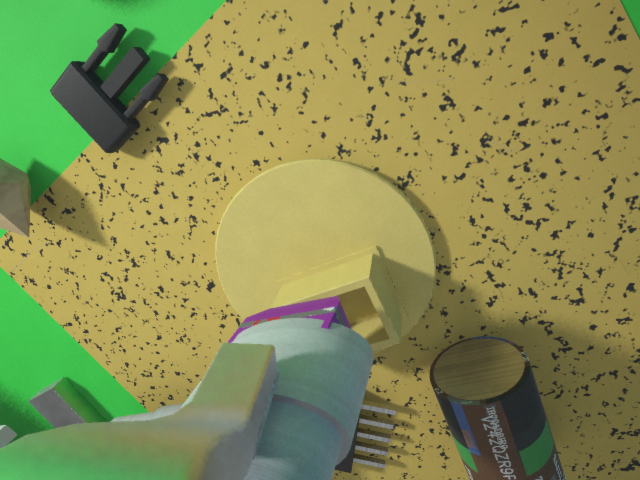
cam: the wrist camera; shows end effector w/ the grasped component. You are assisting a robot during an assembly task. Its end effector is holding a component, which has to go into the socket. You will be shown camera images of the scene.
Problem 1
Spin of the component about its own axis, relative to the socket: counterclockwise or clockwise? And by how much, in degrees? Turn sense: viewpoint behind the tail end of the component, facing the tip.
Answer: 4 degrees clockwise

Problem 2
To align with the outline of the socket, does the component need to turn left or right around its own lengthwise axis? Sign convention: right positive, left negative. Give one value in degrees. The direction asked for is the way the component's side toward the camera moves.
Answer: -4

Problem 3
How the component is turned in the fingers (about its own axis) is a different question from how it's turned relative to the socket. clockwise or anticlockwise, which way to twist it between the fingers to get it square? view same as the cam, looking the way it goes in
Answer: clockwise

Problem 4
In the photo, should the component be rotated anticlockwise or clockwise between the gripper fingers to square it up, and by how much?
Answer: It should be rotated 19° clockwise between the fingers.

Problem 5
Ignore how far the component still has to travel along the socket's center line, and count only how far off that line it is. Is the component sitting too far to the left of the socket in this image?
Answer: Yes

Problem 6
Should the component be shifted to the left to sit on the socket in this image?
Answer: No

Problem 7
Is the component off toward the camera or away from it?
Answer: toward

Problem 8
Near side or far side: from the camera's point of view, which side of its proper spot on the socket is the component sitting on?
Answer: Near side

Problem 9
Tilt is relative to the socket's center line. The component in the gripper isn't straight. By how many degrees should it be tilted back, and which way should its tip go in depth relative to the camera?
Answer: 4°, tip away from the camera

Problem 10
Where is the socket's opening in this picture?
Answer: [334, 326]

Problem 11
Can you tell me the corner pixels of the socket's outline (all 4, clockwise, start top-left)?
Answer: [280, 313], [364, 286], [389, 338], [307, 361]

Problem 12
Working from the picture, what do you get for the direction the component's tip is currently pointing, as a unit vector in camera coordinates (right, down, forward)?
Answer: [0.29, -0.42, 0.86]

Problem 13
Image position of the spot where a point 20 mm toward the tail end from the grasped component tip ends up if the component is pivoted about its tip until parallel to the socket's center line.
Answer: [296, 367]

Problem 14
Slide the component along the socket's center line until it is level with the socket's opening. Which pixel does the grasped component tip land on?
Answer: [319, 302]
